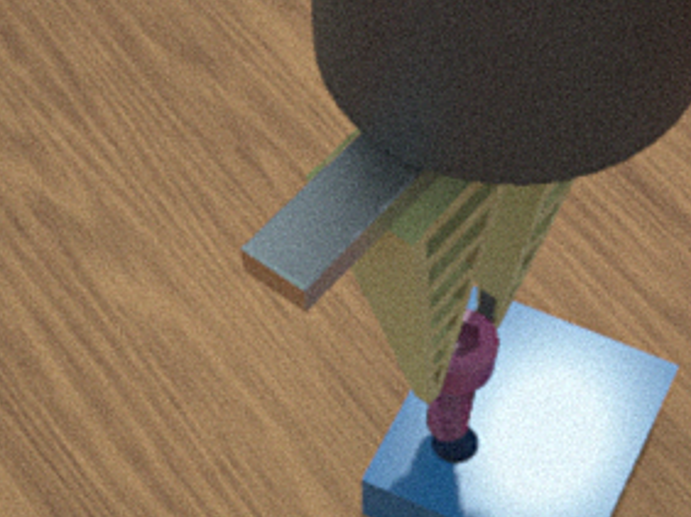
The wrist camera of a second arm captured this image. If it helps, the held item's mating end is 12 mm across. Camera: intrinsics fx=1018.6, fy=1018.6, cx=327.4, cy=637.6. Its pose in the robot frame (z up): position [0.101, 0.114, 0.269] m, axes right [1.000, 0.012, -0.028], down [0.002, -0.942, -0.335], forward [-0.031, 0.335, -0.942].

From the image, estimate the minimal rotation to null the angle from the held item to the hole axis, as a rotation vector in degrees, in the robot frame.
[0, 0, 0]

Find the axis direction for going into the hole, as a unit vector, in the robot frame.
[0.00, 0.00, -1.00]

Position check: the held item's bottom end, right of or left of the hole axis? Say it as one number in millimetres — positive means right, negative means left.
-3.0

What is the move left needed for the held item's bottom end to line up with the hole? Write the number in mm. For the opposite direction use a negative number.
-3.0

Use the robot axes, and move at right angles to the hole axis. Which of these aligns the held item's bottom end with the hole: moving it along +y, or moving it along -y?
-y

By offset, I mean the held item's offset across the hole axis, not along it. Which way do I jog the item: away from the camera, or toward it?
toward

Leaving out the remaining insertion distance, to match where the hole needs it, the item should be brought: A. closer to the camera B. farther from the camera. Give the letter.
A

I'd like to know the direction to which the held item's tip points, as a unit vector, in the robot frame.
[0.00, 0.00, -1.00]

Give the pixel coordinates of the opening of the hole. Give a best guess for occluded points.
(455, 442)

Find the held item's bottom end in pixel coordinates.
(447, 423)

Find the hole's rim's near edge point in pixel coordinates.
(451, 463)

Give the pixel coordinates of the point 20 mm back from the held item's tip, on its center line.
(454, 380)

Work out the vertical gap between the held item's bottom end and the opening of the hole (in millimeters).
6.9

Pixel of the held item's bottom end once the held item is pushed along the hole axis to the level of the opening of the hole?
(445, 436)

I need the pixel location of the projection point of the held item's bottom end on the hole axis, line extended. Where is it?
(457, 429)
